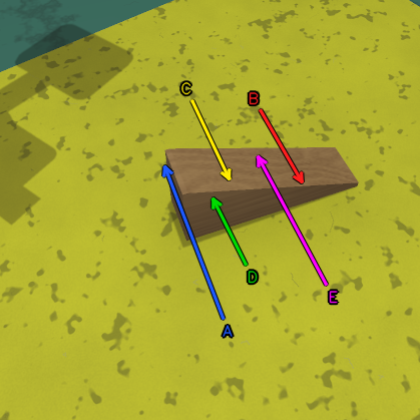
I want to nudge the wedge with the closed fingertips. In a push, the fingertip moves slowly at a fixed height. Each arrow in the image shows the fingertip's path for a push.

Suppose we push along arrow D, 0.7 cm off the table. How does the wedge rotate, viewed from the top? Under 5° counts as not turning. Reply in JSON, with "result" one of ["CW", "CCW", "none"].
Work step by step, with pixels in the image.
The push goes from (245, 264) to (213, 199).
In the image, it goes mostly up.
The center of mass is at (243, 184). Projected to the push's height, it's at (242, 192).
The push's line passes left of the center of mass.
Pushing up, left of the center of mass, turns it clockwise.
Answer: {"result": "CW"}
